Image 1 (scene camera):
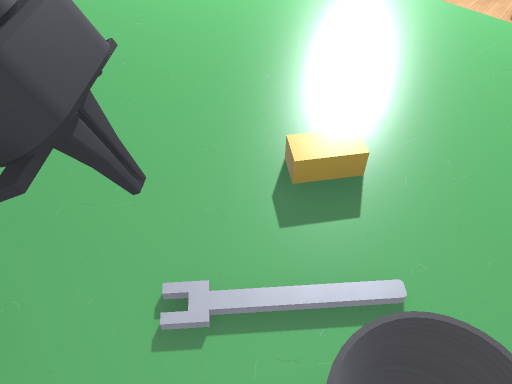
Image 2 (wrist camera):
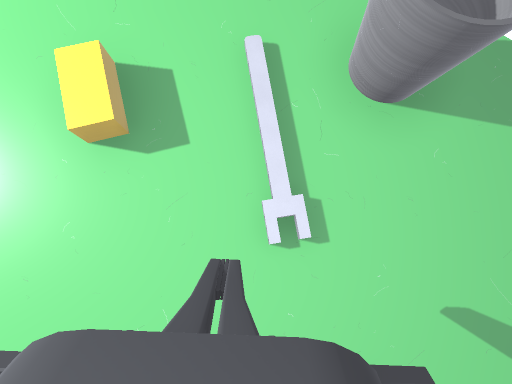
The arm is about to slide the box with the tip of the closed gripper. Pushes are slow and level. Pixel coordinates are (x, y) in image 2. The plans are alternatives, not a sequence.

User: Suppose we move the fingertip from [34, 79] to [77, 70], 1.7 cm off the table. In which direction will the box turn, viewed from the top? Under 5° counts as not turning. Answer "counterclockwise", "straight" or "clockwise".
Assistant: clockwise

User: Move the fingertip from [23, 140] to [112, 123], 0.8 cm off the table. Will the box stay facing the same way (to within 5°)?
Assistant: No

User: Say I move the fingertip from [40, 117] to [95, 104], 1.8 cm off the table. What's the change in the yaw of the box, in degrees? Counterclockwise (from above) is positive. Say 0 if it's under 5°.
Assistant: 33

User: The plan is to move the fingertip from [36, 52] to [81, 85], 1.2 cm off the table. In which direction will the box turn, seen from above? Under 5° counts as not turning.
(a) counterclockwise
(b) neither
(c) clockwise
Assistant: c

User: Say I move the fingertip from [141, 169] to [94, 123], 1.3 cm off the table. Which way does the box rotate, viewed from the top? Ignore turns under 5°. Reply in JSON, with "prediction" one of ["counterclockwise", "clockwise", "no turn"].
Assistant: {"prediction": "clockwise"}

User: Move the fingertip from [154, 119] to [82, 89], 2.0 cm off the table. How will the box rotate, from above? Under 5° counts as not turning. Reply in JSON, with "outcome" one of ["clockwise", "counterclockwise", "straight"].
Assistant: {"outcome": "clockwise"}
